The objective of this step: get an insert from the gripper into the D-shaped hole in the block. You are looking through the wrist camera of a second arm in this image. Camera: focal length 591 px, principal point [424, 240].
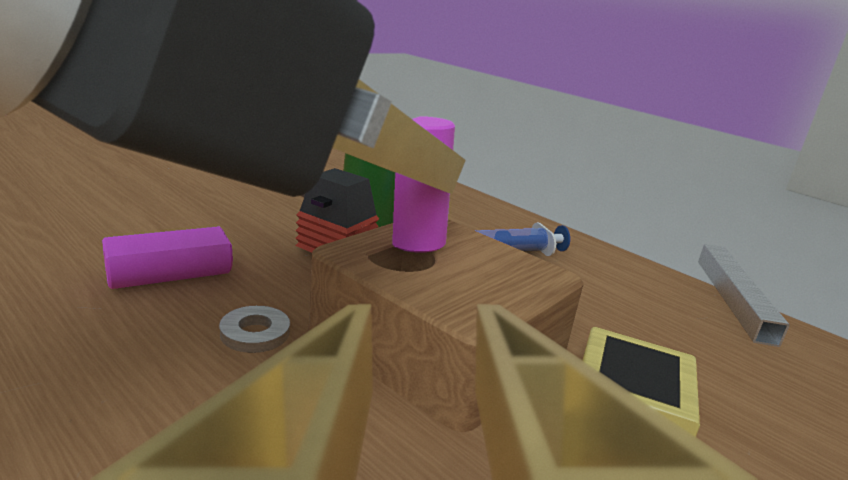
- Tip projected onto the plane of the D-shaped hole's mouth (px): [417, 244]
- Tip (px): [417, 242]

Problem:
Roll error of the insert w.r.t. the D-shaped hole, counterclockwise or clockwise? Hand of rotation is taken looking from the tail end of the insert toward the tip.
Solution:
Counterclockwise

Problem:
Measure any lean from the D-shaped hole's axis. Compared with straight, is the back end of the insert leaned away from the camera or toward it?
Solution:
Away from the camera

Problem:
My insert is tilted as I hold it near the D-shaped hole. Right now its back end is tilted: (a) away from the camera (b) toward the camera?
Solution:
a

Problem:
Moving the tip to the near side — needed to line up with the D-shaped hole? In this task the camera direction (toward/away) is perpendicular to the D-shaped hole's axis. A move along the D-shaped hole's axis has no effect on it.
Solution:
Yes

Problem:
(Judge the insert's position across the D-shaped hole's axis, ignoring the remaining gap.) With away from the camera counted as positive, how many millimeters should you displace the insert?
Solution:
-13.9 mm
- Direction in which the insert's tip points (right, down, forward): [-0.06, 0.93, 0.36]

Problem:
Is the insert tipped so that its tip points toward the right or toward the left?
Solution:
Its tip points toward the right.
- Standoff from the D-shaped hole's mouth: 0.9 mm
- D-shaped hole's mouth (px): [401, 254]
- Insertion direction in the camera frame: [-0.12, 0.91, 0.41]
